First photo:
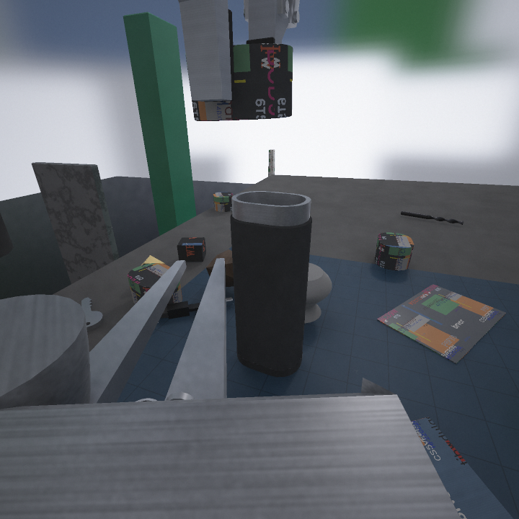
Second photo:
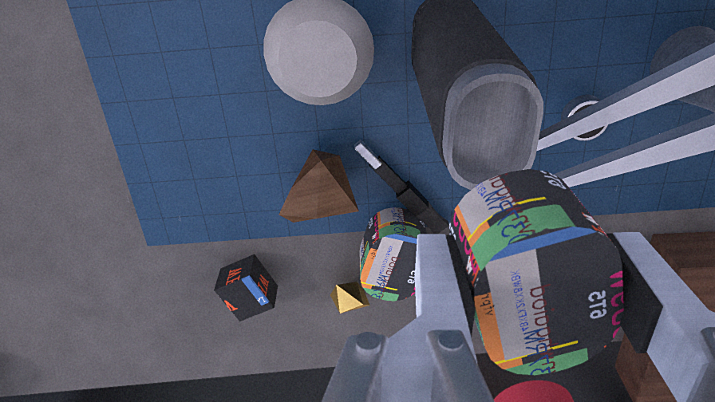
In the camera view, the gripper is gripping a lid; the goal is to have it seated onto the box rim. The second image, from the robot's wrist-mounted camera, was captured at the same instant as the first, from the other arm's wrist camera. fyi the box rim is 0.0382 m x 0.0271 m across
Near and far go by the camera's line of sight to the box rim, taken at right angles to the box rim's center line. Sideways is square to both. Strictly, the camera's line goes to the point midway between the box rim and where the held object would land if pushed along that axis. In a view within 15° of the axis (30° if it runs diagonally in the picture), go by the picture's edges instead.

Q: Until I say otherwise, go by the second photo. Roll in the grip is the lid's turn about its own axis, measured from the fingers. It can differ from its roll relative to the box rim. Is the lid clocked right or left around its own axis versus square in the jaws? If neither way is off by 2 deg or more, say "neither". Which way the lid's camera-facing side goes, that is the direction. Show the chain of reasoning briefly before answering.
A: Across its leading end, its midline runs from (454, 259) to (577, 225)
Square in the fingers, that would run from (453, 246) to (575, 239)
So it's rolled about 16° left
So: Left
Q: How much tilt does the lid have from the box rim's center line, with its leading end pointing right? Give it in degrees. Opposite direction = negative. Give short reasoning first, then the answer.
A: Leading end at (515, 242)
20 mm back along its center line: (543, 294)
If it were straight, that would be at (537, 294)
The difference has a component of 5.6 px right
At about 4.51 px/mm, that's 5.6 / 4.51 = 1.2 mm
Its rear end leans asin(1.2 / 20) = 3° that way, so its leading end points left
So: -3
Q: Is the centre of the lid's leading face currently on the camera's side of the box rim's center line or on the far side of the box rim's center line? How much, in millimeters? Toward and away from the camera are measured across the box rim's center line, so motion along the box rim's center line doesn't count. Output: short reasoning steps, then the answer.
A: The second photo: leading end at (515, 242), box rim at (493, 135)
The first photo: leading end at (243, 118), box rim at (270, 198)
Let g be the gap along the axis, d the offset away from the second photo's camera, and s the offset to the right in the second photo
s ≈ -6.8 mm
In the second photo it looks 27.1 mm out along the axis: 0.48 g + 0.88 d + 0.04 s = 27.1
In the first photo it looks 35.2 mm out along the axis: 0.97 g - 0.02 d - 0.23 s = 35.2
Solving: g = 34.9 mm, d = 12.1 mm
So: 12.1 mm to the far side
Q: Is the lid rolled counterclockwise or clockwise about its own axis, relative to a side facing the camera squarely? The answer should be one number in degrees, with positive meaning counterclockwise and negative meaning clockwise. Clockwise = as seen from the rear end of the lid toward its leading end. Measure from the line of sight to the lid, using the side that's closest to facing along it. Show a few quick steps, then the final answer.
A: Across its leading end, its midline runs from (454, 259) to (577, 225)
Square to the camera, that would run from (459, 270) to (574, 213)
So it's rolled about 14° clockwise
So: -14
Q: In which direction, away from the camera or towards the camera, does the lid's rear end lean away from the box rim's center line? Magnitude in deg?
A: 2 deg away
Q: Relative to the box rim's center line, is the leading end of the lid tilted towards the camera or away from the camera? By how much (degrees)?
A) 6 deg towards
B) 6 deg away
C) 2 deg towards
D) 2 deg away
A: C
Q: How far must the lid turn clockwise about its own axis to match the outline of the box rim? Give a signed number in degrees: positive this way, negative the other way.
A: +16
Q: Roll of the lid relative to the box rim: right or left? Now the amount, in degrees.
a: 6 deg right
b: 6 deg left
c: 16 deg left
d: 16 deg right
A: c
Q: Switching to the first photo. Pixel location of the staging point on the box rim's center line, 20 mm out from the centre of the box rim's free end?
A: (271, 154)
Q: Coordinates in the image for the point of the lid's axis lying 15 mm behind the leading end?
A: (241, 78)
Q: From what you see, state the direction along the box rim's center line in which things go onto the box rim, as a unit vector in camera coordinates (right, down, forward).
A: [0.01, 0.90, 0.43]
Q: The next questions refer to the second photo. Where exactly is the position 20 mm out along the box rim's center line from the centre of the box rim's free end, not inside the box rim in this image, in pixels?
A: (510, 168)
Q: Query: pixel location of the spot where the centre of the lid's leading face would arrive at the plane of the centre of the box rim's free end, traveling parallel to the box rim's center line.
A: (487, 176)
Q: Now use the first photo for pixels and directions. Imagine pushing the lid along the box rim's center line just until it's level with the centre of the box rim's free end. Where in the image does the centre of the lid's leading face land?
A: (245, 195)
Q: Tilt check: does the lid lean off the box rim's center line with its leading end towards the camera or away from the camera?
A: Away
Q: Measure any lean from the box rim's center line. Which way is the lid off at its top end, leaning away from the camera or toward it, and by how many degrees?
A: Toward the camera, 4°
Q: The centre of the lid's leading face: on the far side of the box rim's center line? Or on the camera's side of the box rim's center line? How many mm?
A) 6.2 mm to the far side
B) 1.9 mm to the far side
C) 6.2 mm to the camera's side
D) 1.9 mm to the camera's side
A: A
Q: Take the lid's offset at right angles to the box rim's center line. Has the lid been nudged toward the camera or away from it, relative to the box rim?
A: Away from it
